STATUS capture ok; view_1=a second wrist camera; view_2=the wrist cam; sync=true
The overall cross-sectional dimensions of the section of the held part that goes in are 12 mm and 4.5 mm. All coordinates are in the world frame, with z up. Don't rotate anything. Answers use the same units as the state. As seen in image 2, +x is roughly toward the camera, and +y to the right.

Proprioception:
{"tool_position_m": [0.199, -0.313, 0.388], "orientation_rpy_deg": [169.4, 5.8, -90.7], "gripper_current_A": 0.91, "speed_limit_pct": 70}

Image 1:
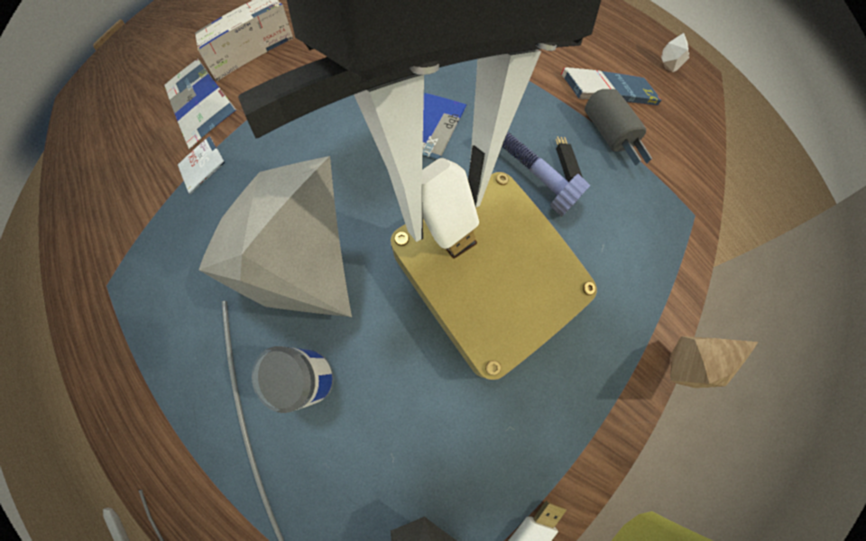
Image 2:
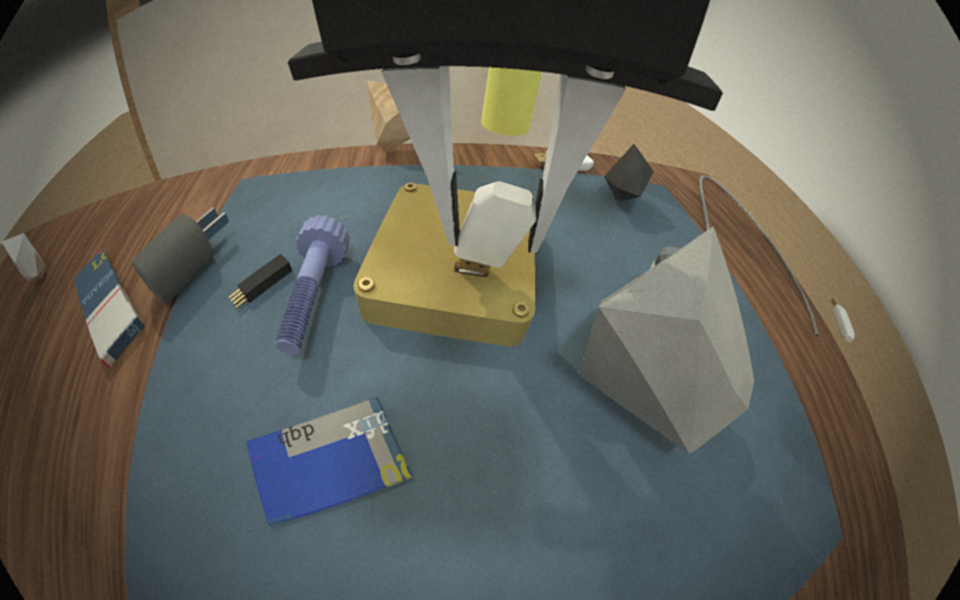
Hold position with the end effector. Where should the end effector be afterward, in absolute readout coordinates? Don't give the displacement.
[0.199, -0.313, 0.388]

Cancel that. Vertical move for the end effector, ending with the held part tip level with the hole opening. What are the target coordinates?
[0.199, -0.313, 0.386]
